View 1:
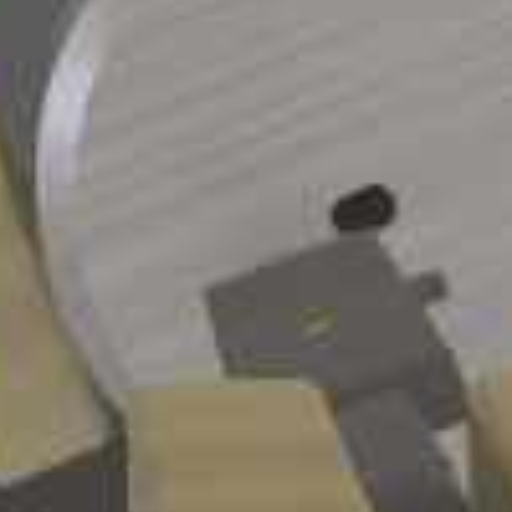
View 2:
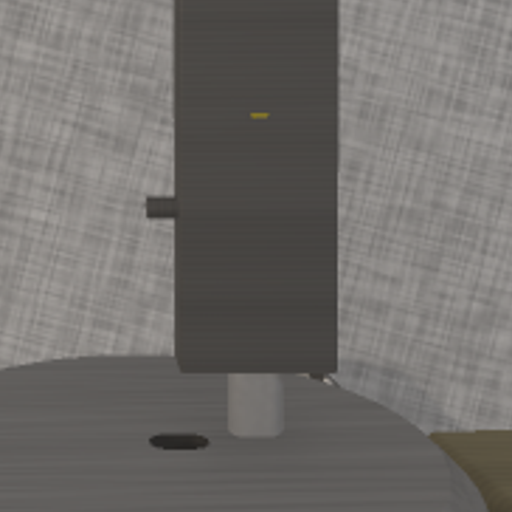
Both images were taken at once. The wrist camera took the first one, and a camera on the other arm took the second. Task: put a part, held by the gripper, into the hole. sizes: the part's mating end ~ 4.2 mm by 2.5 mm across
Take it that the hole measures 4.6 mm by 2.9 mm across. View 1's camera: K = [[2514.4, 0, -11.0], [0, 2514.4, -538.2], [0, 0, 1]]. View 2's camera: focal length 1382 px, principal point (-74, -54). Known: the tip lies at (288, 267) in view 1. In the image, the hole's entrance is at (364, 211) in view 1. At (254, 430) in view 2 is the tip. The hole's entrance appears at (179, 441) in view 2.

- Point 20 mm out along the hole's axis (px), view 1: (411, 288)
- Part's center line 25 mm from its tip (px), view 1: (330, 361)
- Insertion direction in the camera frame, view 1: [0.01, 0.07, 1.00]
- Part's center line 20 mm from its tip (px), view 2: (254, 175)
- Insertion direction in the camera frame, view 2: [0.02, 1.00, 0.04]
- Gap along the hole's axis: 0.2 mm
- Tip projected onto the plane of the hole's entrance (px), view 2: (254, 433)
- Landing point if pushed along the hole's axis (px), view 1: (288, 266)
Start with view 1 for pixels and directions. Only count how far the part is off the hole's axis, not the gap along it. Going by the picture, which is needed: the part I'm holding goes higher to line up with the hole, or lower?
higher
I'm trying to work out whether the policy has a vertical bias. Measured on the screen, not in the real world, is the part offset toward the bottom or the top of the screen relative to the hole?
Bottom
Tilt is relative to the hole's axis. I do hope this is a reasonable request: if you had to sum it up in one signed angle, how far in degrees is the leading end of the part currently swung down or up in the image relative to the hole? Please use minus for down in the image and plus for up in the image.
-1.9°
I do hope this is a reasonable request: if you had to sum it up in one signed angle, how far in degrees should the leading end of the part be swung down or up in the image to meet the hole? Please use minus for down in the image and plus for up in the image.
+1.9°
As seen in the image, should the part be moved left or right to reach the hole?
Right
